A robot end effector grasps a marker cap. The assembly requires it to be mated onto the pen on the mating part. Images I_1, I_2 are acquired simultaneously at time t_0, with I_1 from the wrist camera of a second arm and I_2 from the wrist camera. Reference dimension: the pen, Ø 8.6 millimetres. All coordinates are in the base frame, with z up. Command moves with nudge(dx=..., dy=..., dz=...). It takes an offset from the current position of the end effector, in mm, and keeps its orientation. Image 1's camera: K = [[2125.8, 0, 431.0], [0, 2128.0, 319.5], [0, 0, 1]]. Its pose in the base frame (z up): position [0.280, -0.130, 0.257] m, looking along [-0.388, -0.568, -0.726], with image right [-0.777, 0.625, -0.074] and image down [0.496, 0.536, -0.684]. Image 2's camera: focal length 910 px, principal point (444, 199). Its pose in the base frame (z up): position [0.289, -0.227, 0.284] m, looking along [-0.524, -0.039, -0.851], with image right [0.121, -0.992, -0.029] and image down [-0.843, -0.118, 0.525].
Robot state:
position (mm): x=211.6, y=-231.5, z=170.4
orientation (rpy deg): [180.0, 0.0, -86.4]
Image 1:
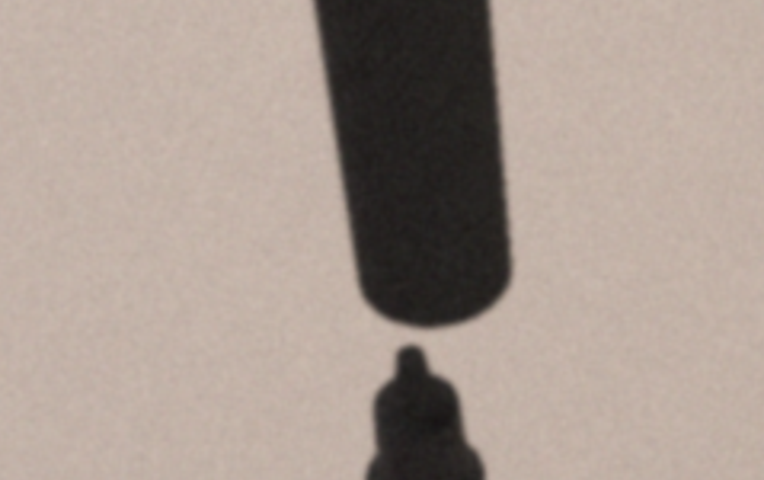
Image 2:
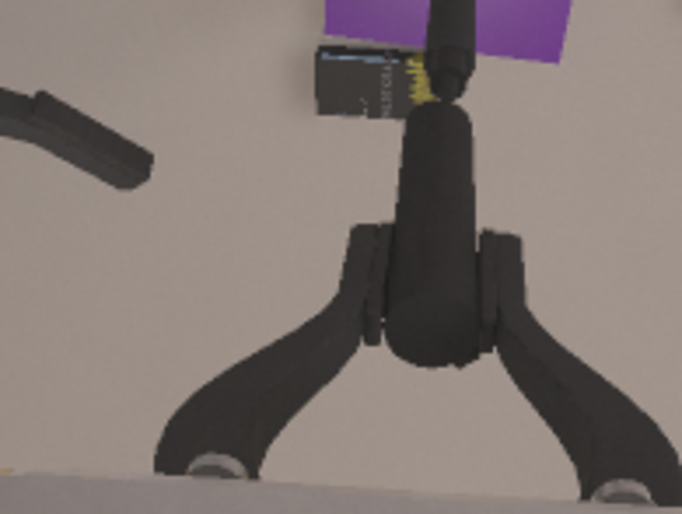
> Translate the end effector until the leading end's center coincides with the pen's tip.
nudge(dx=2.7, dy=-1.1, dz=-8.7)

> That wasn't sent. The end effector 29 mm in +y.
nudge(dx=0.0, dy=29.0, dz=0.0)
